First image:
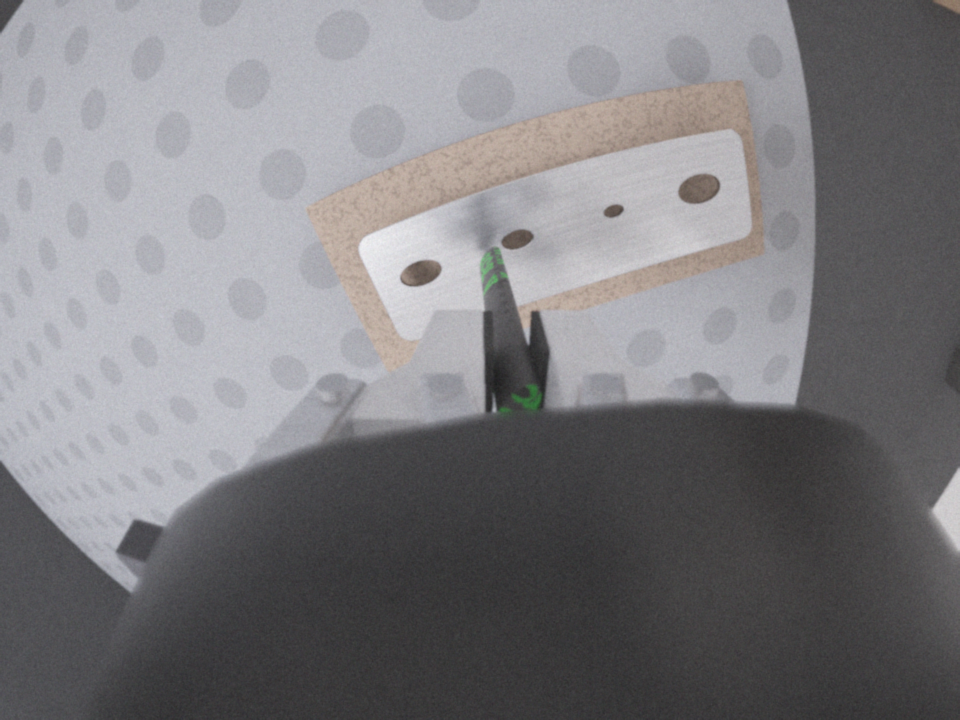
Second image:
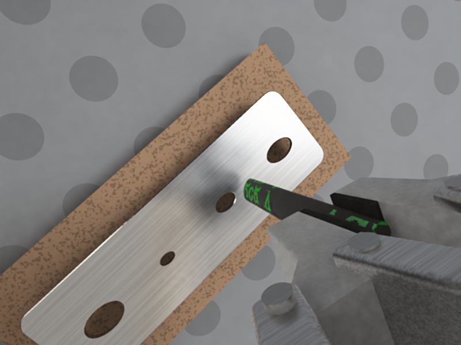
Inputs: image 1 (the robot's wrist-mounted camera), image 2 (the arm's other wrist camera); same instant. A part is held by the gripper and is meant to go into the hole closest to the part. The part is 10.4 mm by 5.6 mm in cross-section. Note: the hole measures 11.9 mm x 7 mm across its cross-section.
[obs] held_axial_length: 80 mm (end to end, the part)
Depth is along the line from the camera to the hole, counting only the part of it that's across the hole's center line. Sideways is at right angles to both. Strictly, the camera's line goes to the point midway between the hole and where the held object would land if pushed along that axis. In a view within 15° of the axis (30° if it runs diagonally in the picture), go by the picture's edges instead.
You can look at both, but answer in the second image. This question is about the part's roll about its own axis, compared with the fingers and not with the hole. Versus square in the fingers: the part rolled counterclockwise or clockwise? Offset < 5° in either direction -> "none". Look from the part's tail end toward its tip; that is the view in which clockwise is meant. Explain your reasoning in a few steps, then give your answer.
Across its tip, its midline runs from (248, 200) to (251, 178)
Square in the fingers, that would run from (253, 199) to (245, 179)
So it's rolled about 31° clockwise
Answer: Clockwise
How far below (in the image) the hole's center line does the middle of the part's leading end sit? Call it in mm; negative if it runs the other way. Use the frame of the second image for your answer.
-10.8
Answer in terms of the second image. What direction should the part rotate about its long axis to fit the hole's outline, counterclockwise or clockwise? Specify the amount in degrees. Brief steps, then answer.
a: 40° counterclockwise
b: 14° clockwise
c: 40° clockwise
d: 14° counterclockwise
Across its tip, its midline runs from (248, 200) to (251, 178)
Matched to the hole, that would run from (241, 197) to (257, 181)
So it's rolled about 40° counterclockwise
Answer: c
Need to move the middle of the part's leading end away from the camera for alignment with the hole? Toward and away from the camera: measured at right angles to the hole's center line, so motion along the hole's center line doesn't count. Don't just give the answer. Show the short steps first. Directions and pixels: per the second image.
The second image: tip at (249, 189), hole at (225, 202)
The first image: tip at (490, 259), hole at (517, 240)
Let g be the gap along the axis, d the offset away from the second image's camera, and s the offset downward in the second image
s ≈ -10.8 mm
In the second image it looks 5.2 mm out along the axis: 0.3 g + 0.95 d + 0.12 s = 5.2
In the first image it looks 2.1 mm out along the axis: 0.28 g - 0.95 d - 0.15 s = 2.1
Solving: g = 12.0 mm, d = 3.0 mm
Answer: No
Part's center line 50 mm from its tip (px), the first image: (503, 326)
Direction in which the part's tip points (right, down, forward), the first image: [-0.04, -0.52, 0.85]
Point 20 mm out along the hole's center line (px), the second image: (236, 210)
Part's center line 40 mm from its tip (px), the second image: (288, 207)
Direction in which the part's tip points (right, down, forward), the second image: [-0.26, -0.07, 0.96]
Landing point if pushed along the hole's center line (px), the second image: (241, 186)
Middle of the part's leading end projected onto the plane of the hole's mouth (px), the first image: (488, 249)
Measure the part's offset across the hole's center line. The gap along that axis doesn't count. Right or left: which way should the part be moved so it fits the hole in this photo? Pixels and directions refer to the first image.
right
